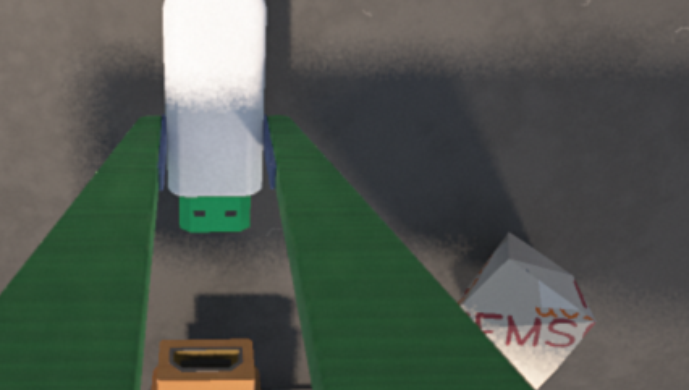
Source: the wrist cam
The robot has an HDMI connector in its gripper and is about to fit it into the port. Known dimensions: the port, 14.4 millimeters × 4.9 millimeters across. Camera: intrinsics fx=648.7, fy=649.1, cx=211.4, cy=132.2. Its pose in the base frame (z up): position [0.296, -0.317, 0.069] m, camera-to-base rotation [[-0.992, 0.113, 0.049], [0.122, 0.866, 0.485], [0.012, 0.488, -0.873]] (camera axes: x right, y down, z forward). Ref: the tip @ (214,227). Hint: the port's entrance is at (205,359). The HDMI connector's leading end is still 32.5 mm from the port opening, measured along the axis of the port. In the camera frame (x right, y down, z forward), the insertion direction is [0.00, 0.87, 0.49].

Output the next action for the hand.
Swing the HDMI connector's tail end 8.4 degrees closer to the camera, pivoting on its tip. Shift the HDMI connector 1.8 mm left and 4.7 mm closer to the camera. Then push it straight in.
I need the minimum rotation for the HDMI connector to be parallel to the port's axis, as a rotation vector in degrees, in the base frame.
[-8, 1, 0]
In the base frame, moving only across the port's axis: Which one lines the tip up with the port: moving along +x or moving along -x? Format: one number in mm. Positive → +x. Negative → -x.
1.8
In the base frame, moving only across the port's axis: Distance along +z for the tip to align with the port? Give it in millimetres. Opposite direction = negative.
4.6
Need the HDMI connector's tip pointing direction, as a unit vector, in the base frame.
[0.12, 0.98, 0.15]
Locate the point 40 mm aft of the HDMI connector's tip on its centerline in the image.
(214,29)
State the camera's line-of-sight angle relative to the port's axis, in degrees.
41.6 degrees
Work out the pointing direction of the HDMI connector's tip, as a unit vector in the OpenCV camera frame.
[0.00, 0.93, 0.36]
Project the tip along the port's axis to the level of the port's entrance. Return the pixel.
(214,343)
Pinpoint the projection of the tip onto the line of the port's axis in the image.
(205,241)
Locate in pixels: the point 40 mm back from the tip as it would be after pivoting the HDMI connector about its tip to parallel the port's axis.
(216,39)
